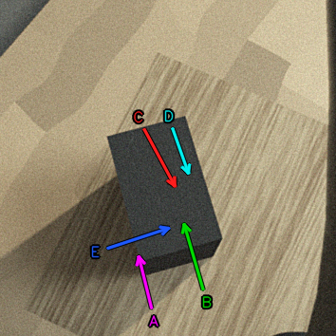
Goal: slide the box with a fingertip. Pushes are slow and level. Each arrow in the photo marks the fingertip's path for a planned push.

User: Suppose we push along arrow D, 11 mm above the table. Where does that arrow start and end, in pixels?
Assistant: From [172, 128] to [188, 173]

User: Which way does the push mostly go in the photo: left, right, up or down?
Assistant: down

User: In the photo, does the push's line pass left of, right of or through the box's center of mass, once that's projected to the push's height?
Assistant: Right of it

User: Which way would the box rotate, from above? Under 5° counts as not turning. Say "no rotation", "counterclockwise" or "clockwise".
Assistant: clockwise
